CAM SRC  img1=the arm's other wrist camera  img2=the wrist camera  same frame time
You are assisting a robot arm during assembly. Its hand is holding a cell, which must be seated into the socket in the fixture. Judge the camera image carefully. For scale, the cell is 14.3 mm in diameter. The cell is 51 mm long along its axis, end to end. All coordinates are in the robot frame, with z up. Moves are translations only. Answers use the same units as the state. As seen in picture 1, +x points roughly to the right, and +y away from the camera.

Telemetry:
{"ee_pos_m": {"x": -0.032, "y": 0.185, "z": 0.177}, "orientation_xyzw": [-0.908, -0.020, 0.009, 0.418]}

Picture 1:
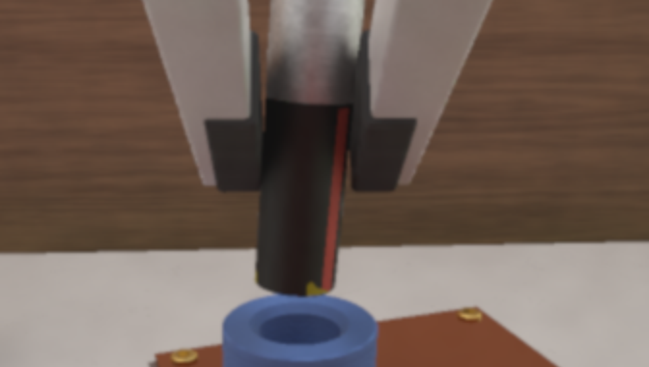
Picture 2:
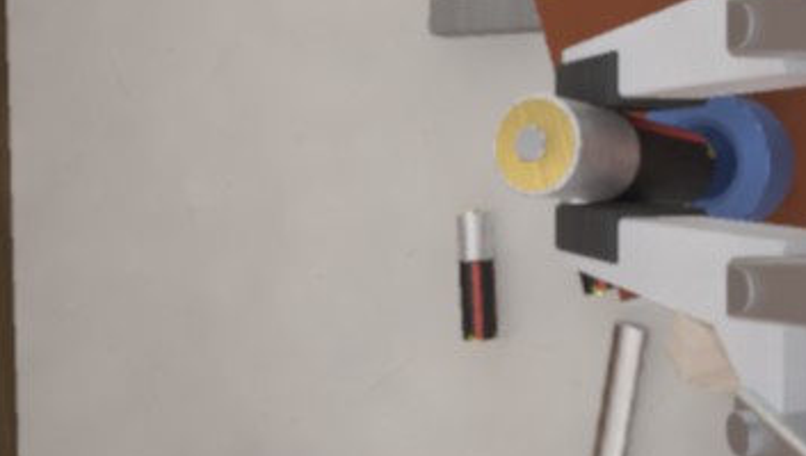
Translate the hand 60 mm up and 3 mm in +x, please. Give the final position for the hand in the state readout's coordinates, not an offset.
{"x": -0.029, "y": 0.185, "z": 0.237}

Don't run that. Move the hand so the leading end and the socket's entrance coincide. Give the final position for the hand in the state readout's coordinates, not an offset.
{"x": -0.031, "y": 0.184, "z": 0.170}
